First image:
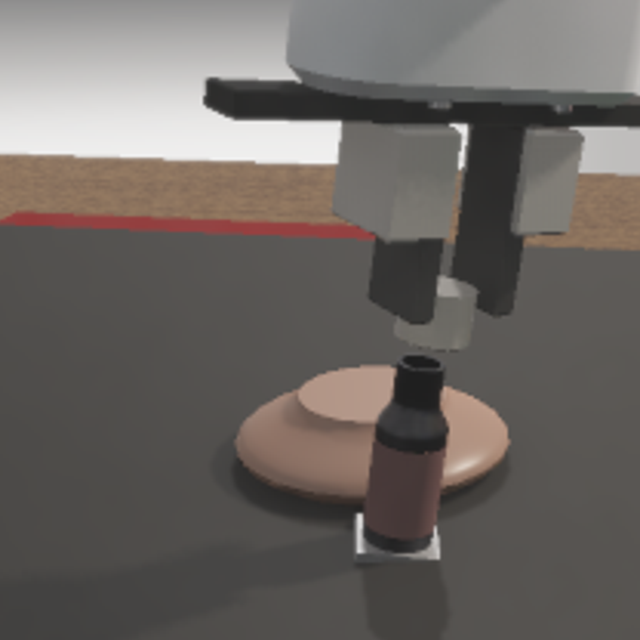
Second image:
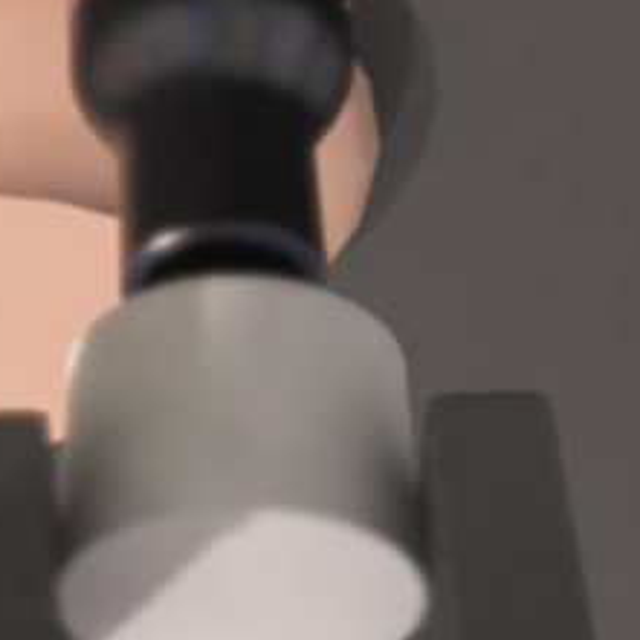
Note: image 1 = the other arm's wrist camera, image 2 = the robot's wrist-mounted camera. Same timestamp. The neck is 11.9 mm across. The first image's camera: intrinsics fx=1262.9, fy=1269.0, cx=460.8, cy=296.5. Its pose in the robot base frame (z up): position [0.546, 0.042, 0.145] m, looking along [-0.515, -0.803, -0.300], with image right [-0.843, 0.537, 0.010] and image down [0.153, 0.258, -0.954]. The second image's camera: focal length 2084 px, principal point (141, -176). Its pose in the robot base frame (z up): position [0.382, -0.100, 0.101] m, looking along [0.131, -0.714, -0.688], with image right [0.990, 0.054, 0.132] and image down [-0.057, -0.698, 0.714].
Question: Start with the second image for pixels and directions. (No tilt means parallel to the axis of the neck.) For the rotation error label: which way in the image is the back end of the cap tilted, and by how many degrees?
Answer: Left, 2°
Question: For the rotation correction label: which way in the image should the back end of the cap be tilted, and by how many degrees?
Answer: Right, 2°
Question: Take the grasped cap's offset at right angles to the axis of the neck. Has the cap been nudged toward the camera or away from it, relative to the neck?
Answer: Toward it
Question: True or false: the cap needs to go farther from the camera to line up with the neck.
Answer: True
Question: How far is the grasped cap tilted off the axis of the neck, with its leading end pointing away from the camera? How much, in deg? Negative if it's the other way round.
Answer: 0
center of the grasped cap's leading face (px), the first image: (431, 338)
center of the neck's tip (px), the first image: (421, 362)
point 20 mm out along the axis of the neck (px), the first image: (432, 282)
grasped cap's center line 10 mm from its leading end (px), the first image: (438, 297)
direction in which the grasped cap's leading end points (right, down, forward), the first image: [-0.16, 0.95, 0.26]
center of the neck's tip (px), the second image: (224, 291)
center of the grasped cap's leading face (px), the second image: (235, 370)
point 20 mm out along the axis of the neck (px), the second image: (244, 629)
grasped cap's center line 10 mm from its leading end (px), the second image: (238, 546)
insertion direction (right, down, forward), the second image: [-0.02, -0.67, 0.74]
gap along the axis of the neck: 7 mm
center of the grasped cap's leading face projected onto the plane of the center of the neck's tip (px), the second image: (228, 259)
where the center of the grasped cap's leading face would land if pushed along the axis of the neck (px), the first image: (427, 366)
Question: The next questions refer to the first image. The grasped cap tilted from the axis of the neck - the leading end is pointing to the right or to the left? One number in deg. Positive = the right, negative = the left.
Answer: -1
